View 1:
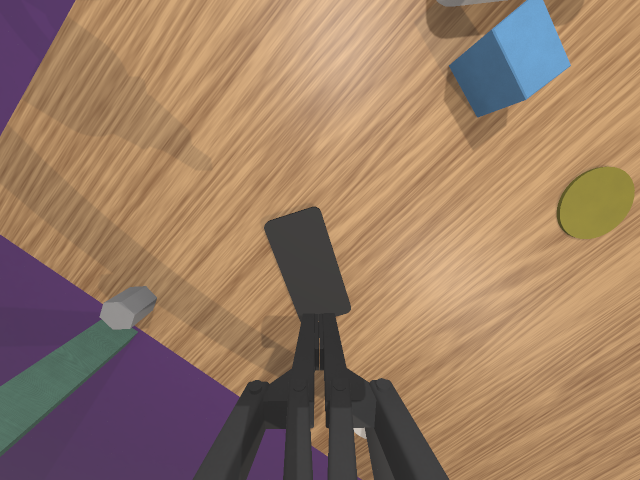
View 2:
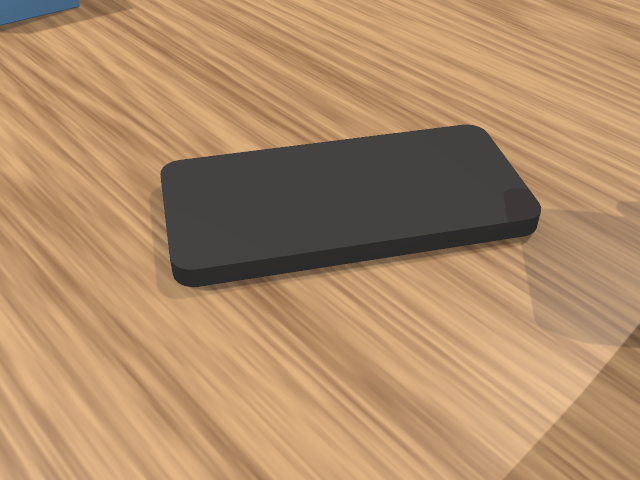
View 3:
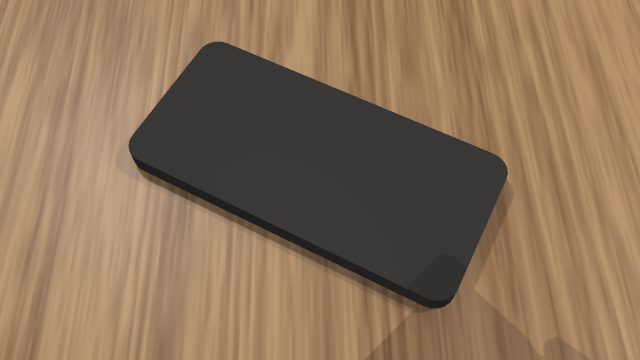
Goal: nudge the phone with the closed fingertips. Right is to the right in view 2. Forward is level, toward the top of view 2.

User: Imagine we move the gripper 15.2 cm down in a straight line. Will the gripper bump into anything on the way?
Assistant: No
